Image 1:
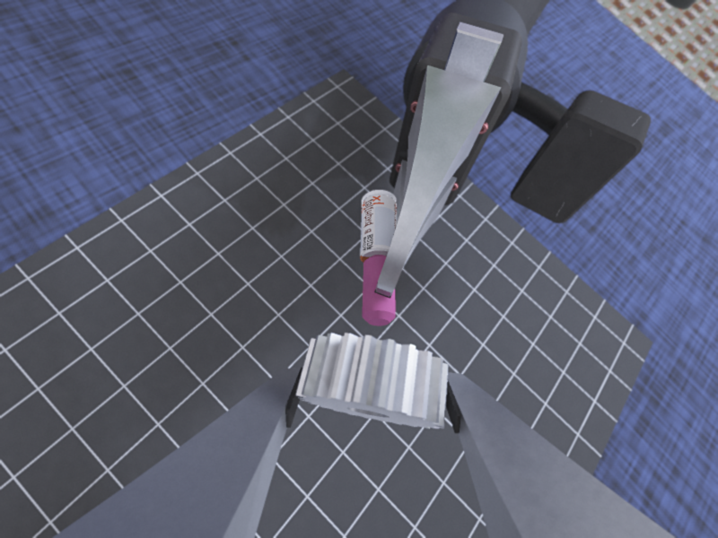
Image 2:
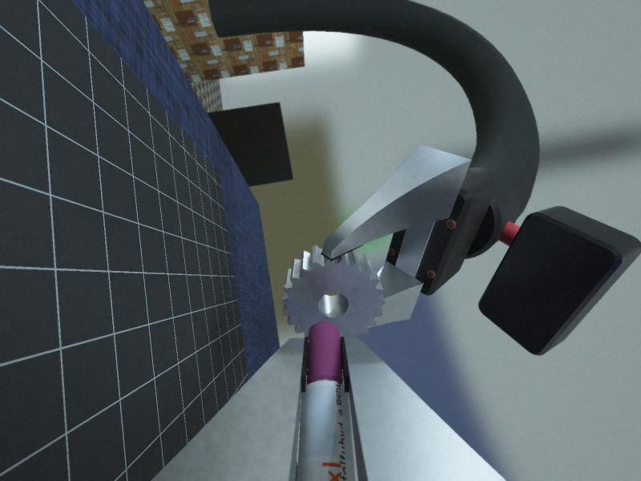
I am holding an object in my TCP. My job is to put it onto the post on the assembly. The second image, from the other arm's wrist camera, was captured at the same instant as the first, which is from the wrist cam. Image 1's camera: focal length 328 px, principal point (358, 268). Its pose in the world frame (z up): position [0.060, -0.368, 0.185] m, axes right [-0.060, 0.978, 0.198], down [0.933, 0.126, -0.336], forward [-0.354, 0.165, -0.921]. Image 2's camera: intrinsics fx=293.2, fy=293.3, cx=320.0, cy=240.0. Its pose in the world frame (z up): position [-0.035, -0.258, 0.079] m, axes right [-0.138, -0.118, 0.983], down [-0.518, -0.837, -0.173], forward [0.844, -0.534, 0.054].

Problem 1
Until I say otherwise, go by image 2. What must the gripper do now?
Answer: Swing the object's rear end 9 deg toward the camera, pivoting on its leading end. Move the object 3.9 mm left and 1.1 mm toward the camera. Then slide it straight on.

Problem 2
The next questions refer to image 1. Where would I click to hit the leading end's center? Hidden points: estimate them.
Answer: (377, 357)

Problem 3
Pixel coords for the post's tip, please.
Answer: (378, 322)

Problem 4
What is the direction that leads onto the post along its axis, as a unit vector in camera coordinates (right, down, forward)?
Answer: [0.03, -0.88, 0.48]

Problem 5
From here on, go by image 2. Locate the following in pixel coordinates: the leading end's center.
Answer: (333, 305)

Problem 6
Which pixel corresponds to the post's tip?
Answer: (324, 327)

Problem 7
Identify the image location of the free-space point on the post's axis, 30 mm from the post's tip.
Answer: (323, 275)

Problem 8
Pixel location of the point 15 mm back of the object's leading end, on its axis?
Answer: (331, 285)

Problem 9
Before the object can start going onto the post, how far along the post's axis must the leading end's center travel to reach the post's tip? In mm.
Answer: 12.4 mm

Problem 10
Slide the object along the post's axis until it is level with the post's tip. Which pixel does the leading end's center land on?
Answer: (334, 329)

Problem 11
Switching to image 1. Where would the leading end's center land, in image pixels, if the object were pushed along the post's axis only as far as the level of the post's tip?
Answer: (377, 318)

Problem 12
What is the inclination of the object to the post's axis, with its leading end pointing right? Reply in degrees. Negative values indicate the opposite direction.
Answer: 9
